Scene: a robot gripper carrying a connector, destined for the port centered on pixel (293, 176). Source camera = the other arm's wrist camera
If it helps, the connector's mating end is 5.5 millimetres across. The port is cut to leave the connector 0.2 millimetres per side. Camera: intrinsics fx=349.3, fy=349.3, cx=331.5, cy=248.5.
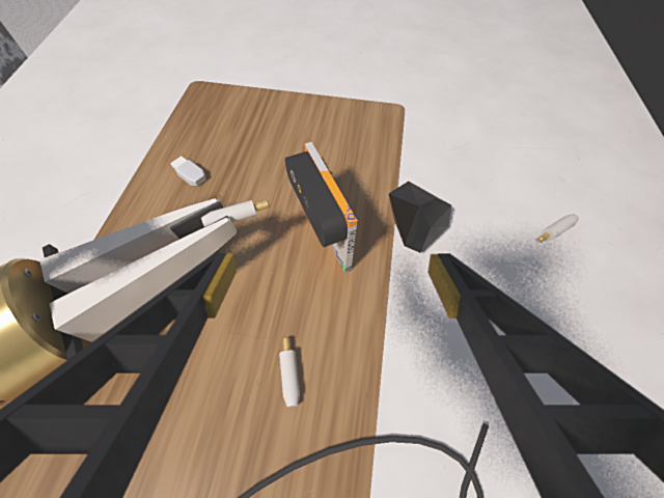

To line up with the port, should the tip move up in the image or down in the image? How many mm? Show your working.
Tip at (268, 203), port at (293, 176)
Gap along the axis ≈ 25.4 mm
Pushed straight in, it lands at (301, 193)
Its miss has a component of 18.5 px down in the image
Scale that way ≈ 1.35 px/mm
Offset = 18.5 / 1.35 = 13.7 mm
=> 13.7 mm up
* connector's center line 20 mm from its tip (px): (241, 211)
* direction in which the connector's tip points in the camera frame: [0.93, -0.31, 0.20]
